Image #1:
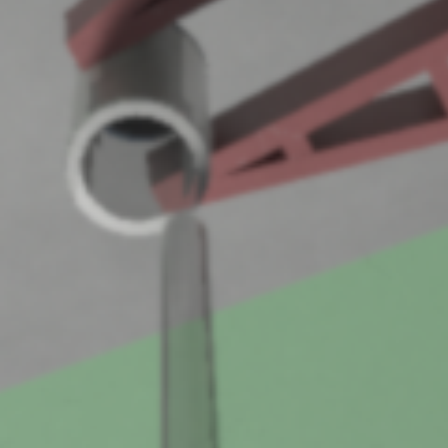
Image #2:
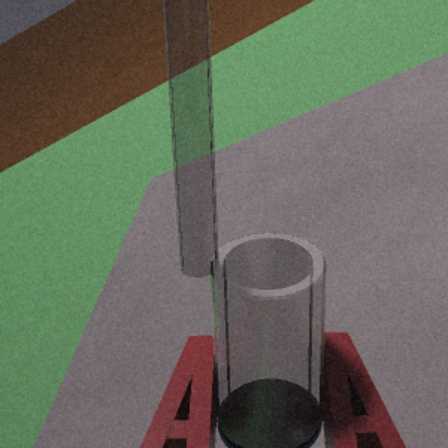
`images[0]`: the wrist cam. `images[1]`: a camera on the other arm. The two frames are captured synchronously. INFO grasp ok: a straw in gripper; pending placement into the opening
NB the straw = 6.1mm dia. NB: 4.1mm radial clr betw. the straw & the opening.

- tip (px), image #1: [184, 236]
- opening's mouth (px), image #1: [137, 168]
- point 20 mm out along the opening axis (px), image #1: [135, 234]
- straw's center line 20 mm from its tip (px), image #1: [186, 305]
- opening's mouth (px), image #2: [268, 262]
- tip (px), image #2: [199, 266]
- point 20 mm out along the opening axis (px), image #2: [267, 150]
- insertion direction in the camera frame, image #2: [-0.01, 0.91, 0.42]
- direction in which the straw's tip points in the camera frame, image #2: [-0.01, 0.90, 0.43]
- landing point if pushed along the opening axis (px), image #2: [199, 266]
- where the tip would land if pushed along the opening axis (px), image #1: [184, 236]

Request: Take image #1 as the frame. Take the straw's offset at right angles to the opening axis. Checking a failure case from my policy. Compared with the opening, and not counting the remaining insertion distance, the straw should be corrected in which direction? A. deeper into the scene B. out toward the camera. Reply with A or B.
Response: B

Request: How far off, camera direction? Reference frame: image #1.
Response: 9 mm too far from the camera.

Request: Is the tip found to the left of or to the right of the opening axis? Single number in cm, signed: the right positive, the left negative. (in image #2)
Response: -1.1

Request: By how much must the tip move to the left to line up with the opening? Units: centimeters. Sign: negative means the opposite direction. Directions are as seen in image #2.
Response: -1.1
